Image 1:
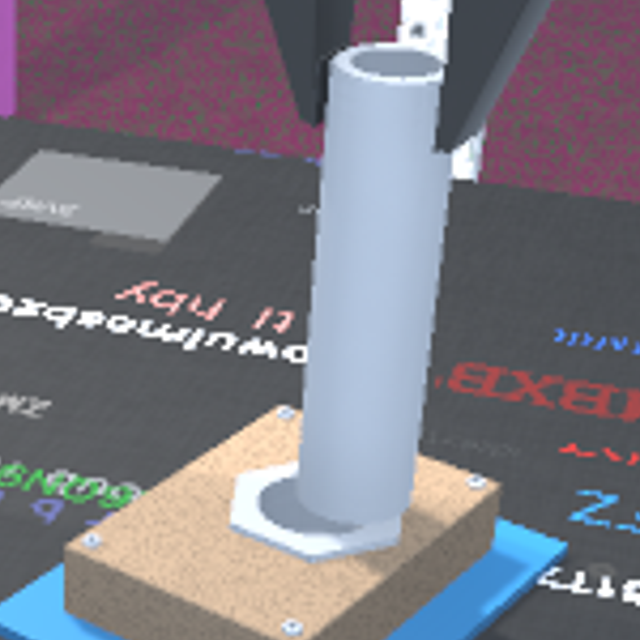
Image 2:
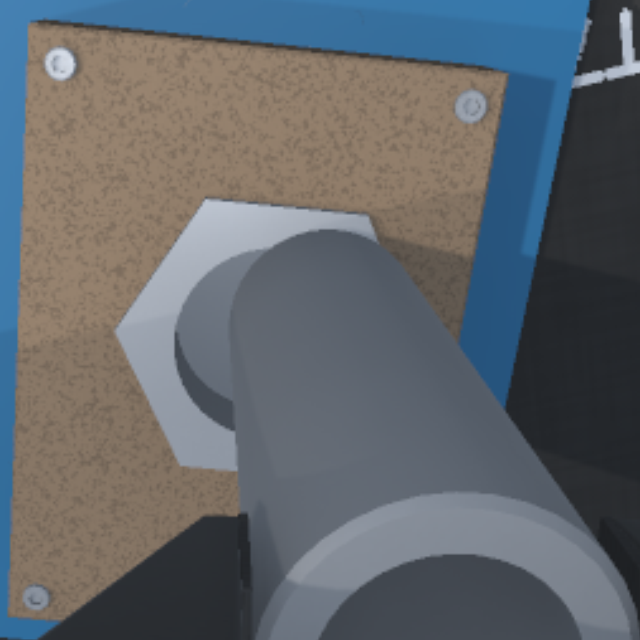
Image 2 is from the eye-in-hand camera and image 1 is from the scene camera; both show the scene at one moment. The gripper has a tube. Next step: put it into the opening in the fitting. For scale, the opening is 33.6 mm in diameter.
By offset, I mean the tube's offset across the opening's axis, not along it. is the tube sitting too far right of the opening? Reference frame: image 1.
yes
